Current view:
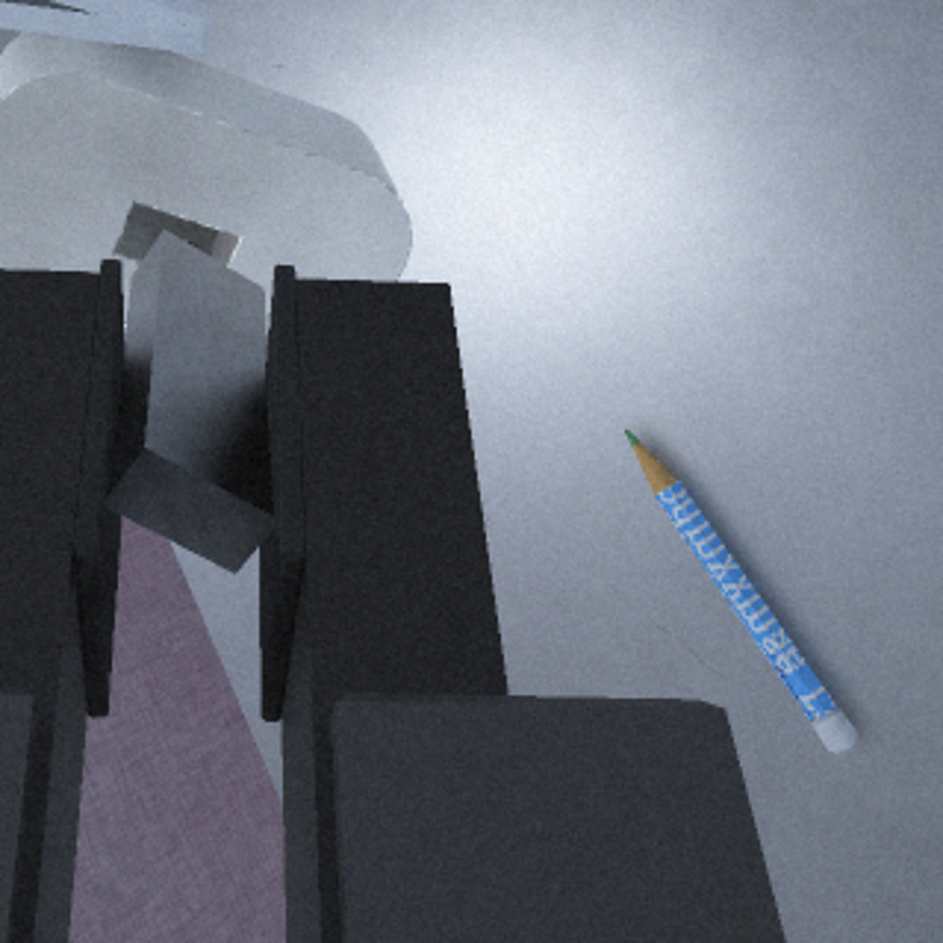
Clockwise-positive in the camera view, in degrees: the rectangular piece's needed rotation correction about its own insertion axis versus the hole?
-11.0°
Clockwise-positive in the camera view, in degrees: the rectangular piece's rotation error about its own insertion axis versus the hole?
11.0°
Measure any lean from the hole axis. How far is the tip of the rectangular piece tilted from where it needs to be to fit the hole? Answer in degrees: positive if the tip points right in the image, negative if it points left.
+4.9°
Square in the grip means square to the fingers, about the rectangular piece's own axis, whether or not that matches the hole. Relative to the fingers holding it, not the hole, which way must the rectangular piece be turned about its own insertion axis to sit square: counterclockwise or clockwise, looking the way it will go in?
Counterclockwise
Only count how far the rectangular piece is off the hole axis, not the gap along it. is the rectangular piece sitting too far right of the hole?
yes
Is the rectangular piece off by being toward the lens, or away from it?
Toward the lens, 0.9 mm.
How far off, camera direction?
0.9 mm too close to the camera.
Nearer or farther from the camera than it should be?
nearer
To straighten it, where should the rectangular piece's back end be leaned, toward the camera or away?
It should be leaned away from the camera.
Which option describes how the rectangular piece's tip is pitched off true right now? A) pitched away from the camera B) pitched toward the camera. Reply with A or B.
A
